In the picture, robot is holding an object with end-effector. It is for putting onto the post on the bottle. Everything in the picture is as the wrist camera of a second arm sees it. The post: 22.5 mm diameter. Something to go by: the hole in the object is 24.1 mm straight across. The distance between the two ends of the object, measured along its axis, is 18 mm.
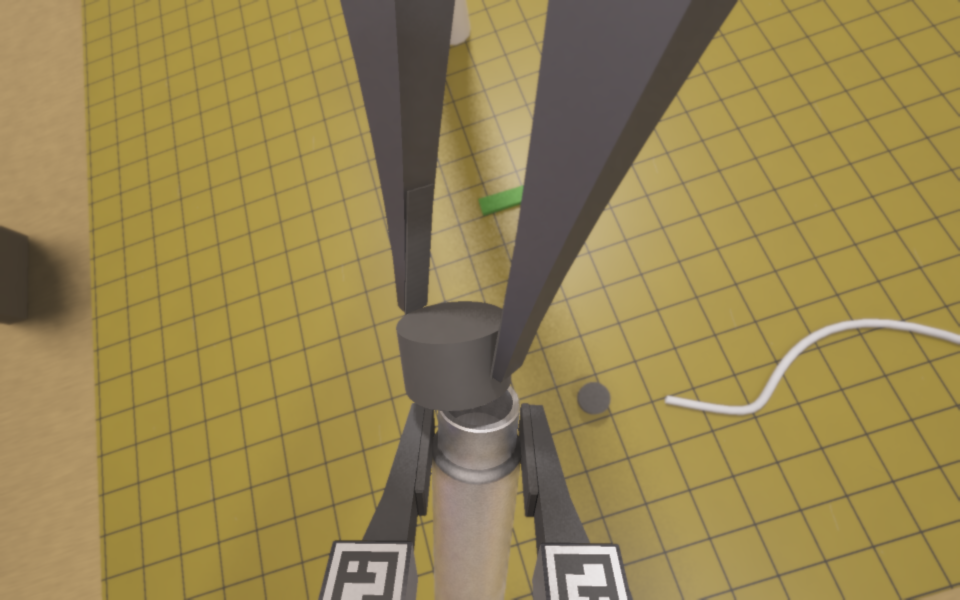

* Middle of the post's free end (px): [479, 400]
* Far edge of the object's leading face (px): [461, 357]
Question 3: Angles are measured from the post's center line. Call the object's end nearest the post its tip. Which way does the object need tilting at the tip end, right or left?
Left
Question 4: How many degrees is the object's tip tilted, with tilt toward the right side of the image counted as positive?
6°
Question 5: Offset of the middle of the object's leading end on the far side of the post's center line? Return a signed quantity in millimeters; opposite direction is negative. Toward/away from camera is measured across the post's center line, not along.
2.3
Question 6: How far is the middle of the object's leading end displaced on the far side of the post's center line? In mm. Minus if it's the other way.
2.3
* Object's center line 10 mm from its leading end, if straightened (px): [459, 351]
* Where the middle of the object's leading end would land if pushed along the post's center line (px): [458, 393]
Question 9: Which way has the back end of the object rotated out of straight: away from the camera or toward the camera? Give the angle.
Away from the camera, 10°
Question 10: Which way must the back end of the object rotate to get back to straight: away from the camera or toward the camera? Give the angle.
Toward the camera, 10°
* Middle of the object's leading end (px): [458, 381]
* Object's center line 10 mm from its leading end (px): [455, 348]
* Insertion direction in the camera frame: [-0.04, 0.87, 0.50]
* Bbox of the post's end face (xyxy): [439, 374, 518, 429]
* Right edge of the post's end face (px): [518, 401]
